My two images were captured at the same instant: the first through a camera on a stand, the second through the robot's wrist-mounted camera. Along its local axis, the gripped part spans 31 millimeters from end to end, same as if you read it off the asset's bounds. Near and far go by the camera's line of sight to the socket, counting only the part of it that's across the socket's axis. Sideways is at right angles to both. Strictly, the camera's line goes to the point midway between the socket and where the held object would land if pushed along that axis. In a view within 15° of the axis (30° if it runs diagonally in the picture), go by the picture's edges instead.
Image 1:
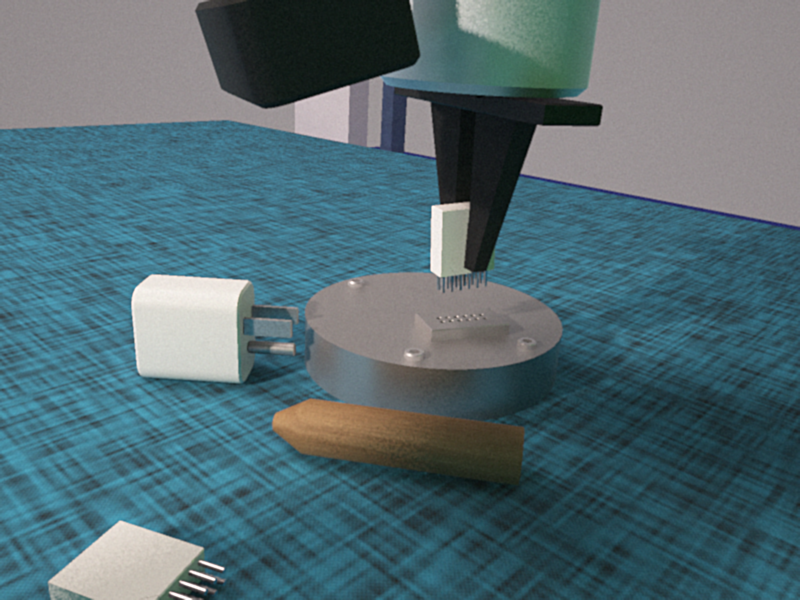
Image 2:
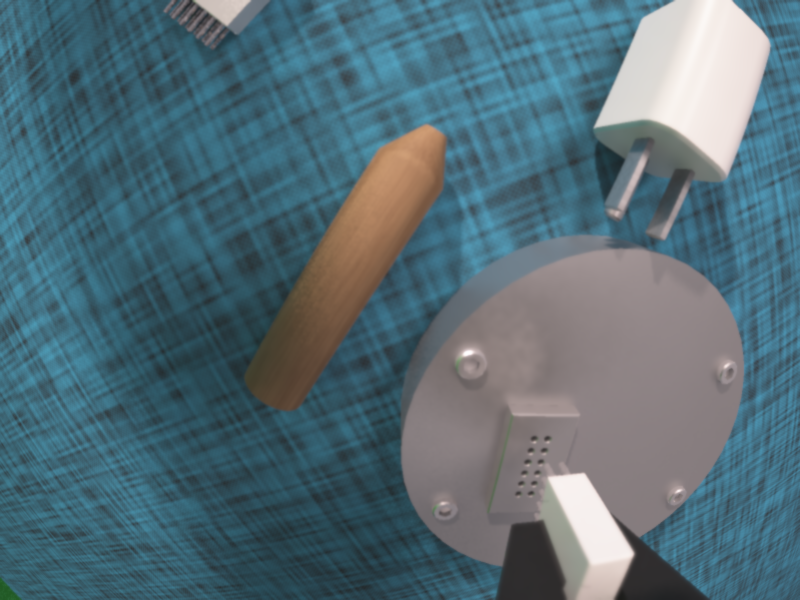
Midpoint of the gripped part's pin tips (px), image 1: (461, 287)
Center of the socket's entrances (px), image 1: (462, 318)
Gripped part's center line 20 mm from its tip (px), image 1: (463, 235)
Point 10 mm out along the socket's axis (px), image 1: (464, 293)
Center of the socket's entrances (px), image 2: (532, 468)
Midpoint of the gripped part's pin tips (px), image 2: (547, 496)
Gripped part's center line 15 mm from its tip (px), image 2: (568, 541)
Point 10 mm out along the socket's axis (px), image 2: (543, 494)
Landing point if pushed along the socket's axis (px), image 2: (533, 464)
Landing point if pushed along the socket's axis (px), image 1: (459, 318)
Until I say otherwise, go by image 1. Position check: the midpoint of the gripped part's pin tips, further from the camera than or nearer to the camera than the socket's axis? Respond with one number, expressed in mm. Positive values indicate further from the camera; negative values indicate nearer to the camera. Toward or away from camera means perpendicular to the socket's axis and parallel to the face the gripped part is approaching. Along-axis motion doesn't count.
-0.6
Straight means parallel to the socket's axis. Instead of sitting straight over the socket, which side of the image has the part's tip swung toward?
Right
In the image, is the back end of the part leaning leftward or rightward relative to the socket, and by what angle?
Leftward, 3°
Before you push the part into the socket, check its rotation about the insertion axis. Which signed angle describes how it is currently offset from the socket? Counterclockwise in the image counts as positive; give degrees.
+5°
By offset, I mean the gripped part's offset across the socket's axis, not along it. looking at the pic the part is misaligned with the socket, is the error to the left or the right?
to the left
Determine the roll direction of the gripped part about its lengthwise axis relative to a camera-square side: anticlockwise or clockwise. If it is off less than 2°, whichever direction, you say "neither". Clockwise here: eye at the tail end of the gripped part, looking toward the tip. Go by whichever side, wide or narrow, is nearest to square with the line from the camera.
Anticlockwise
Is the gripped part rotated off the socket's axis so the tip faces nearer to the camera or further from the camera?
Further
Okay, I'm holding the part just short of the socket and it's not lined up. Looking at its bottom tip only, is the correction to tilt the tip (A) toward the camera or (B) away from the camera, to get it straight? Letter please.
A
